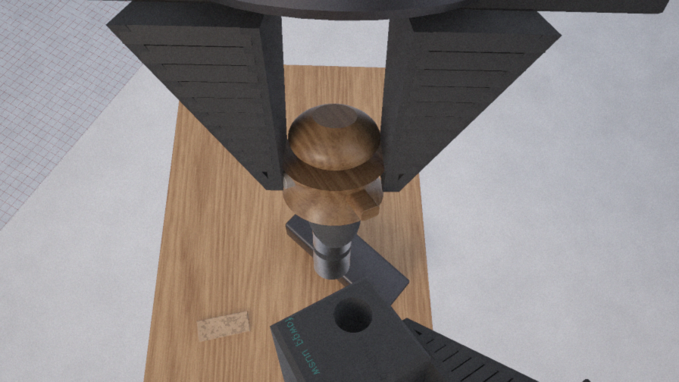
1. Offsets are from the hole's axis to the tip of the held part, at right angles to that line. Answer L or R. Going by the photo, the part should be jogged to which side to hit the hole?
R
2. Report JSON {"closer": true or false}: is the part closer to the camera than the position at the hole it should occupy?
{"closer": false}
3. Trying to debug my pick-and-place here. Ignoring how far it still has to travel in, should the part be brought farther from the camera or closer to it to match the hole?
Closer
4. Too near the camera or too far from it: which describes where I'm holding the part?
Too far from it.
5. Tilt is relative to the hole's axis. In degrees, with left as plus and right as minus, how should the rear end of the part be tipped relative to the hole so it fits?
+2°
